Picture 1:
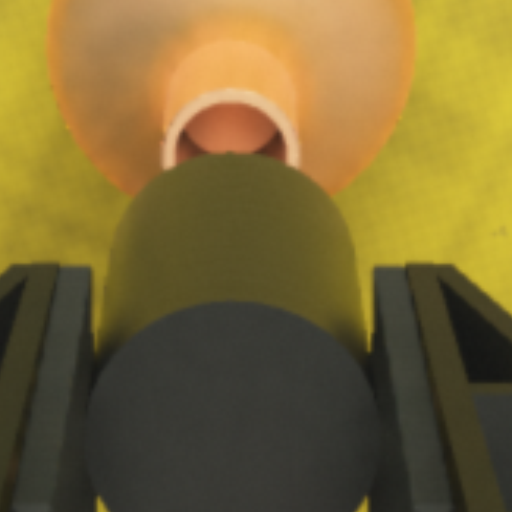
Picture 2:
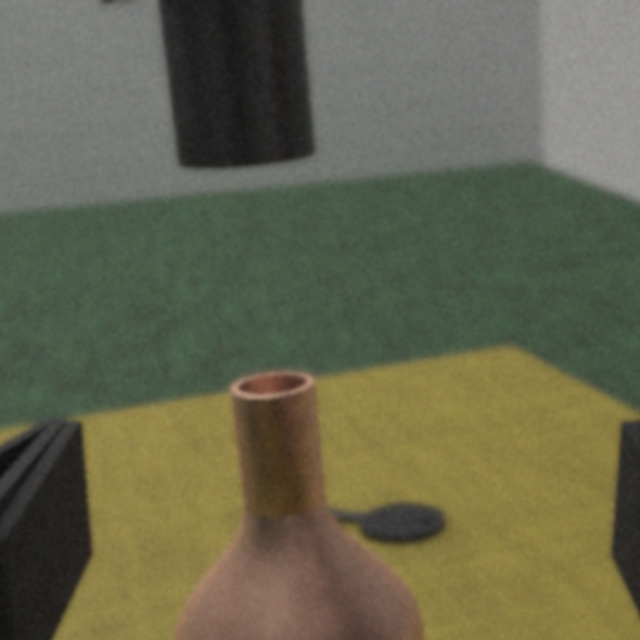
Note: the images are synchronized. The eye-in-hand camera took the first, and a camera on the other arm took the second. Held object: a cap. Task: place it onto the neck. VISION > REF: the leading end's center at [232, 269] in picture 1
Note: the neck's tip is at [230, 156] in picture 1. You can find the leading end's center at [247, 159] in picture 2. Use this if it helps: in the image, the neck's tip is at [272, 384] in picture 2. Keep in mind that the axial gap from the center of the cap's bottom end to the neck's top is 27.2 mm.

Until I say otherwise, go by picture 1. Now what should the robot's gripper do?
It's lined up and straight, so push it straight on.
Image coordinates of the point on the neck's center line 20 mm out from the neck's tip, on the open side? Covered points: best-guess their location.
[230, 239]
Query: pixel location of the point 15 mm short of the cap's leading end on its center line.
[232, 351]
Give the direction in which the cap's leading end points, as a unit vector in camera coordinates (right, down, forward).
[0.00, -0.33, 0.94]
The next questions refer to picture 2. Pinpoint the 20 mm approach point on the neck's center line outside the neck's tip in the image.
[255, 222]
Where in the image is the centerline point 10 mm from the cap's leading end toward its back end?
[237, 70]
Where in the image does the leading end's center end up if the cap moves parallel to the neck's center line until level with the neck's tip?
[271, 383]
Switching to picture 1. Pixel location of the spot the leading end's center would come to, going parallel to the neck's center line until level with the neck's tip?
[232, 152]
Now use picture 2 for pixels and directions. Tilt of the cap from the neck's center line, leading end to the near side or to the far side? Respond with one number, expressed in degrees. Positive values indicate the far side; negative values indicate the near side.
0
